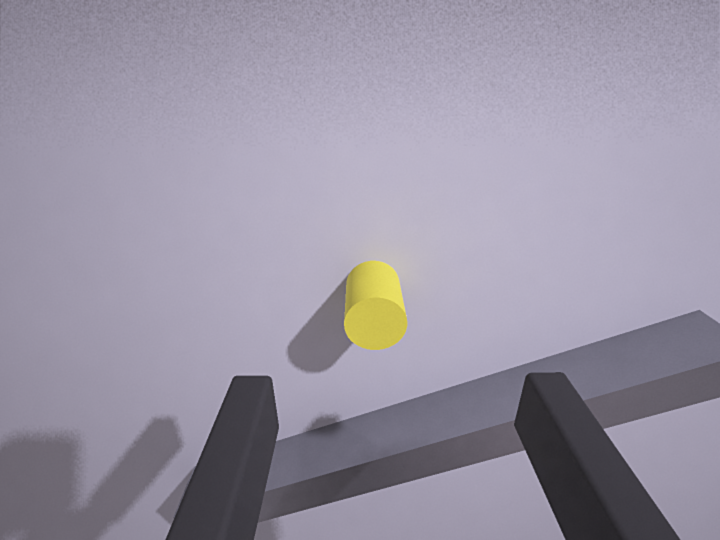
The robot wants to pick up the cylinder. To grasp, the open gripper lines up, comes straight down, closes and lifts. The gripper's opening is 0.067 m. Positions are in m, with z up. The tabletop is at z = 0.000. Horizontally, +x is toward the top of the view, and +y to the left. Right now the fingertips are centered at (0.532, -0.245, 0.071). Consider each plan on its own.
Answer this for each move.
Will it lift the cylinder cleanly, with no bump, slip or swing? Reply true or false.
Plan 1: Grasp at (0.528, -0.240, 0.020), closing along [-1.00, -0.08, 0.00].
true
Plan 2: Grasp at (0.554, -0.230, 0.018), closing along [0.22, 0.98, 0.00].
false
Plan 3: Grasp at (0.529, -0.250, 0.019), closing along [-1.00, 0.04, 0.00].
true
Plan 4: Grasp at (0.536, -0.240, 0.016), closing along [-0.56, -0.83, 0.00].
true
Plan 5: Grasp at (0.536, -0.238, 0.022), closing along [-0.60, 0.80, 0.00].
true
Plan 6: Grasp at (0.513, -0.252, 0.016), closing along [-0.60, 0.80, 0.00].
false
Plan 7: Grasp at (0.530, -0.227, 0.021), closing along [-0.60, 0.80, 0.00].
true
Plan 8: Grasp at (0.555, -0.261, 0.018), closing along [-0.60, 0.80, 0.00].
false
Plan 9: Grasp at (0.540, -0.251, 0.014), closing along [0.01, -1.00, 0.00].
true
